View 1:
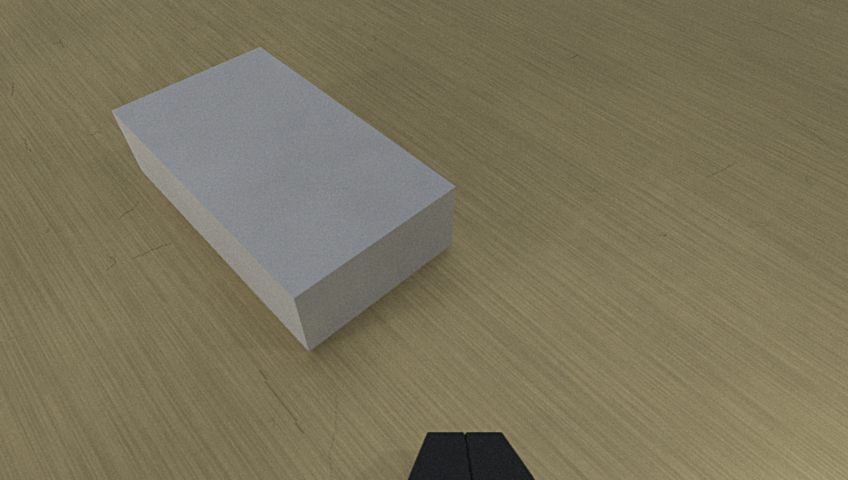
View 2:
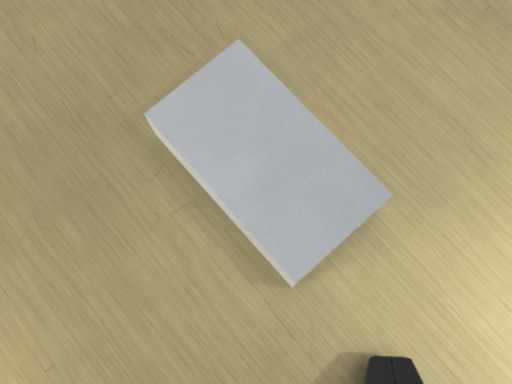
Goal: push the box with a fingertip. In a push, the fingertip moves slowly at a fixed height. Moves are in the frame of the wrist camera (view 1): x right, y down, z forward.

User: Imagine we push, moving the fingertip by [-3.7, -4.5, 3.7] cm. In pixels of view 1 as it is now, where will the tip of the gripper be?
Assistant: [319, 241]

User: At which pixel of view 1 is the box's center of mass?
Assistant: [281, 177]

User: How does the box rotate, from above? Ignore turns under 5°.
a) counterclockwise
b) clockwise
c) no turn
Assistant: c
